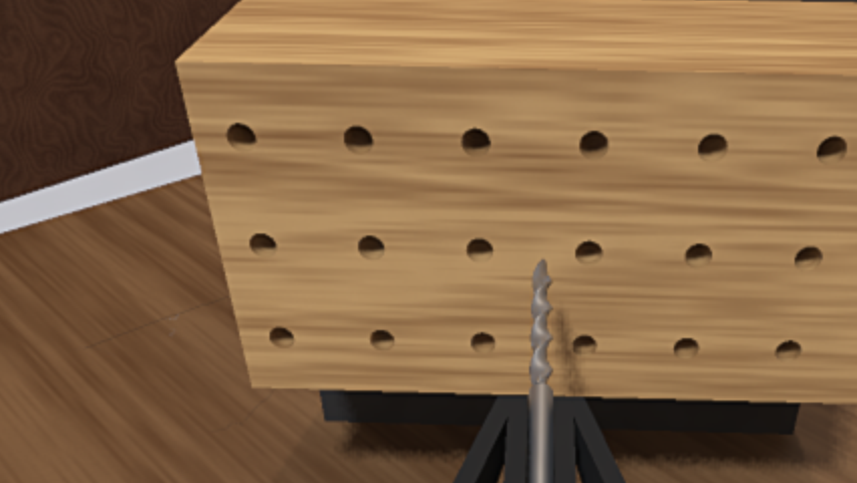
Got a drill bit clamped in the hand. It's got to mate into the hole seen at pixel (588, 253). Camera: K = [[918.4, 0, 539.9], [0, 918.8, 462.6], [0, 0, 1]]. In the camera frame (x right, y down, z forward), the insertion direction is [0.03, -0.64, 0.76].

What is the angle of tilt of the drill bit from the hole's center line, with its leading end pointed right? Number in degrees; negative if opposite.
-1.5

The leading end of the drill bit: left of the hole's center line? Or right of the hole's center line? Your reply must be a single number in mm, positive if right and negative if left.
-7

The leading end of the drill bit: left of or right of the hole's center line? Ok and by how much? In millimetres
7 mm left

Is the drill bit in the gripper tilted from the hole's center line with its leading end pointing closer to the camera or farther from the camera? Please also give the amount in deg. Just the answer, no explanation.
0.1° closer

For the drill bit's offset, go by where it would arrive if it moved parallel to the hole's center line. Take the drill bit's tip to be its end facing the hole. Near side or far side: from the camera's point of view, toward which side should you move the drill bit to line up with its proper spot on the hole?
Far side
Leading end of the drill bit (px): (542, 268)
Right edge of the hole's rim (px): (602, 253)
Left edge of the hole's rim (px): (575, 253)
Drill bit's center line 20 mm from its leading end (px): (541, 339)
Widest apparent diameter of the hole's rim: 27 px
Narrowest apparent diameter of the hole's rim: 25 px
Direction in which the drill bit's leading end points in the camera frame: [0.01, -0.65, 0.76]
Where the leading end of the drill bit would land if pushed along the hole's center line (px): (544, 234)
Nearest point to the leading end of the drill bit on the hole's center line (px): (589, 287)
